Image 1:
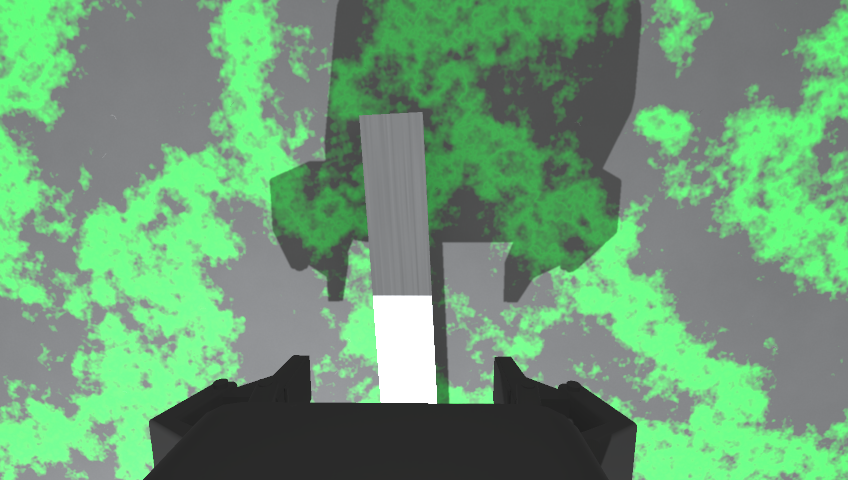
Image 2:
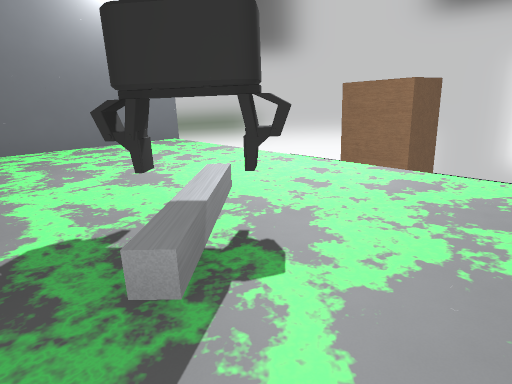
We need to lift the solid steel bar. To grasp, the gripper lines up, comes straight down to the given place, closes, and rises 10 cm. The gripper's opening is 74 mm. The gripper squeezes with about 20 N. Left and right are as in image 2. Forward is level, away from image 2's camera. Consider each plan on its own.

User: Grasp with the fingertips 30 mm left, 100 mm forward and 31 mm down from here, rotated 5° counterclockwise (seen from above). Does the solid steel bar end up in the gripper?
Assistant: No.

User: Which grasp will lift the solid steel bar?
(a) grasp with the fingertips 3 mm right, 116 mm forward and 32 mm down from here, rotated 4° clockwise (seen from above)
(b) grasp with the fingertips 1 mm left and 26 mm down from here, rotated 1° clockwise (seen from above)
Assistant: (b)

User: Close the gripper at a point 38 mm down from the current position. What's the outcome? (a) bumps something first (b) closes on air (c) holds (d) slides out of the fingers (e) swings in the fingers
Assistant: c

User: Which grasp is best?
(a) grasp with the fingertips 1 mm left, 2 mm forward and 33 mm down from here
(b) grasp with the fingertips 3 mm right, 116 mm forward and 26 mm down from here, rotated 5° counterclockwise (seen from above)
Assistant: (a)

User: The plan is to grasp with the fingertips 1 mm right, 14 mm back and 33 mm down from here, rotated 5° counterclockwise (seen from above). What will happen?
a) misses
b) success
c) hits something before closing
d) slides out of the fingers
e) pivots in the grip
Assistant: b

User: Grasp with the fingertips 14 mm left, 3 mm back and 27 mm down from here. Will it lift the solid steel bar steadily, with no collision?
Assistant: Yes

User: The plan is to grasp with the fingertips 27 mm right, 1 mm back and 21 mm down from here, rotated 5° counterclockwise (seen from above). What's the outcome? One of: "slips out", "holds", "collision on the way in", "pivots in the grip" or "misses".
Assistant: collision on the way in

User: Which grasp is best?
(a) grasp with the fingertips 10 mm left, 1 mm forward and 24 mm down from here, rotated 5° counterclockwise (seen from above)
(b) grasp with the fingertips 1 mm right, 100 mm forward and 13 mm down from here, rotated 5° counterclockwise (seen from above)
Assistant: (a)
